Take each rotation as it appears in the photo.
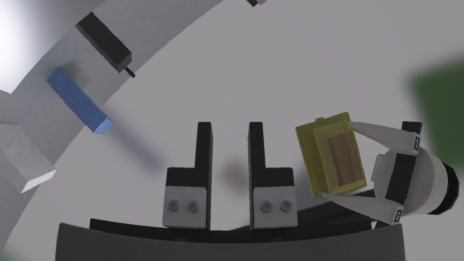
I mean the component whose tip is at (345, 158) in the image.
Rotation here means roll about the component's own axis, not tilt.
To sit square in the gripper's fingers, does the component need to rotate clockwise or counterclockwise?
clockwise
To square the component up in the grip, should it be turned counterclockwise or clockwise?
clockwise
